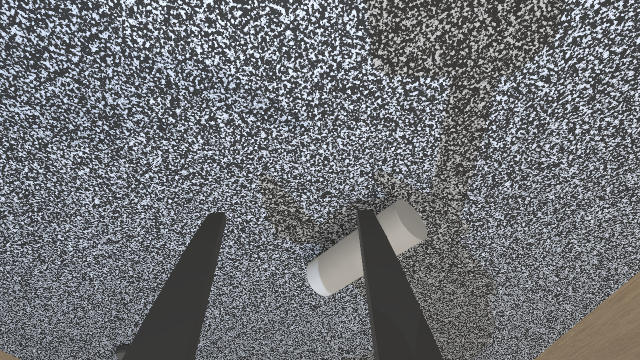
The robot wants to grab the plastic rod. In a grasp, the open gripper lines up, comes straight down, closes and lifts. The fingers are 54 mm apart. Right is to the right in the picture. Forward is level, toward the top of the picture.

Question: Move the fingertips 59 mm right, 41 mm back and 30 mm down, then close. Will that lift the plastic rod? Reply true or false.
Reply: false

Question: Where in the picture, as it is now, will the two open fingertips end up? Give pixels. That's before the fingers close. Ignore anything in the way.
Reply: [354, 218] and [448, 217]
